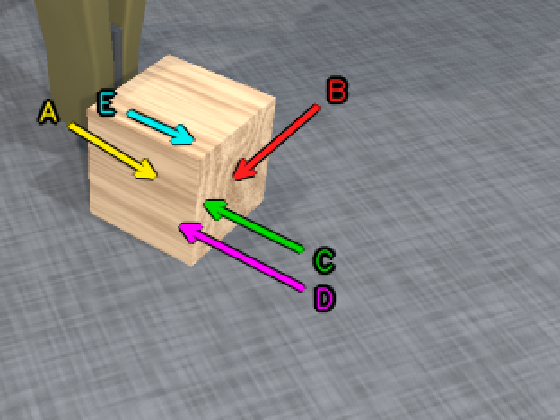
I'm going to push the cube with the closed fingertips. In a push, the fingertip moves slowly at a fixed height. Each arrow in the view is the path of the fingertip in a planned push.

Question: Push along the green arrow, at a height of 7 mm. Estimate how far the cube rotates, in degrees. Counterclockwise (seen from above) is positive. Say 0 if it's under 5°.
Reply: 0
